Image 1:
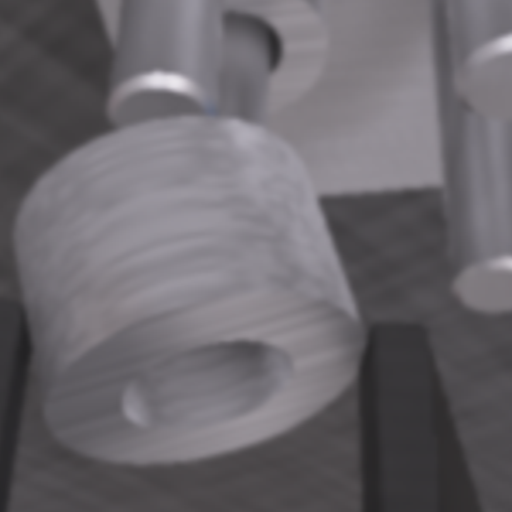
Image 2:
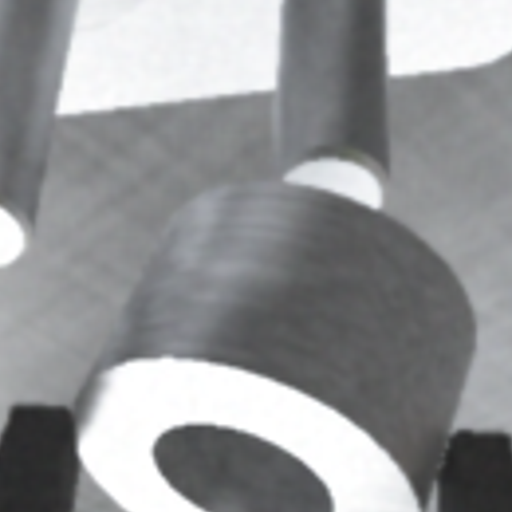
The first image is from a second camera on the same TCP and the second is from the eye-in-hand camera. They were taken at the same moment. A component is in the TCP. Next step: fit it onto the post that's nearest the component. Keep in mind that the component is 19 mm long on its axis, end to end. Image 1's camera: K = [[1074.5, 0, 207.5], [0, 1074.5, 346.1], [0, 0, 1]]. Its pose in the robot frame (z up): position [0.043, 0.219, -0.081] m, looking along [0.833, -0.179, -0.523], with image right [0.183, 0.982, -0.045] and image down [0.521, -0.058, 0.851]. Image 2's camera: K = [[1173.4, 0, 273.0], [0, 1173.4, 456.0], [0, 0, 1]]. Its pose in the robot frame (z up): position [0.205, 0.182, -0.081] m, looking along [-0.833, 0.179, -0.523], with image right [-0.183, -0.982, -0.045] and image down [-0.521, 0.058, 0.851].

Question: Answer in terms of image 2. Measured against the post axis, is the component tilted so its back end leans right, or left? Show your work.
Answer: Leading end at (313, 307)
10 mm back along its center line: (278, 393)
If it were straight, that would be at (310, 399)
The difference has a component of 32.3 px left
At about 11.8 px/mm, that's 32.3 / 11.8 = 2.7 mm
Its back end leans asin(2.7 / 10) = 16° that way, so its leading end points right
Answer: left

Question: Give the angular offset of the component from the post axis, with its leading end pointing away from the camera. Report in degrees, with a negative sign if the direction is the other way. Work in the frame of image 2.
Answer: 2

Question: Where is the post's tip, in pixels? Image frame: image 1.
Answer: (161, 120)

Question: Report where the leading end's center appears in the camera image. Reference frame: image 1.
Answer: (163, 220)

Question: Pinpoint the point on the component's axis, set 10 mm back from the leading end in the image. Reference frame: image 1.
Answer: (185, 302)

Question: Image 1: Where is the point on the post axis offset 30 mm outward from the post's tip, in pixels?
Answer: (139, 364)

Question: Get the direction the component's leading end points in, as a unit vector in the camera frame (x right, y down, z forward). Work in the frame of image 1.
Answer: [-0.23, -0.84, 0.49]

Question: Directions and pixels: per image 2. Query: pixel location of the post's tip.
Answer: (329, 197)

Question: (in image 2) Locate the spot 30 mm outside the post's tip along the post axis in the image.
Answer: (321, 468)

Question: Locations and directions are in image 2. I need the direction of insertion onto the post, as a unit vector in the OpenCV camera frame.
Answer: [0.05, -0.85, 0.52]

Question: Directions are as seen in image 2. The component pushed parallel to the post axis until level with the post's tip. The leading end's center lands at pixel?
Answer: (317, 197)

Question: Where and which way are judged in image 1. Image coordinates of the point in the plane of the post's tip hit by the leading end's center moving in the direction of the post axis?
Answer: (172, 120)

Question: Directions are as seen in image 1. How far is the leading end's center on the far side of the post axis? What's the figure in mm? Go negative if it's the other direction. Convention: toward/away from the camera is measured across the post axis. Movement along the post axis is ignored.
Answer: -0.1
